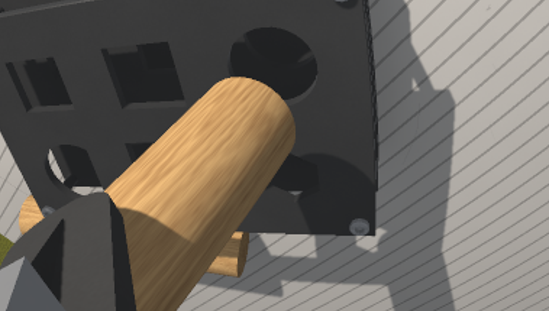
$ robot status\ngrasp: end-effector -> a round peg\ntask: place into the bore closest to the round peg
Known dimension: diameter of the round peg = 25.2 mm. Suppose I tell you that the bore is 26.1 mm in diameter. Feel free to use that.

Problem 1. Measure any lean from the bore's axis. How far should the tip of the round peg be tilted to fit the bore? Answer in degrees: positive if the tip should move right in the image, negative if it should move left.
-13.4°
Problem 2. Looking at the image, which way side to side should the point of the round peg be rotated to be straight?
Left
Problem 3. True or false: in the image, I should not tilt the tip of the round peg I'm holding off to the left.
False
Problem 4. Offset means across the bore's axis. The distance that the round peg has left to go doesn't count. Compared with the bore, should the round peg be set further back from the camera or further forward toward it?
Further forward
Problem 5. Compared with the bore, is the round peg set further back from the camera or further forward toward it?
Further back
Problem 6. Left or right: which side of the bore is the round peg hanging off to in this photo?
left
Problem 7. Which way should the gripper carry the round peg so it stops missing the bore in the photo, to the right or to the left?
It should carry it to the right.
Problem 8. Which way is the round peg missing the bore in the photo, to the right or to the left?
It's missing it to the left.
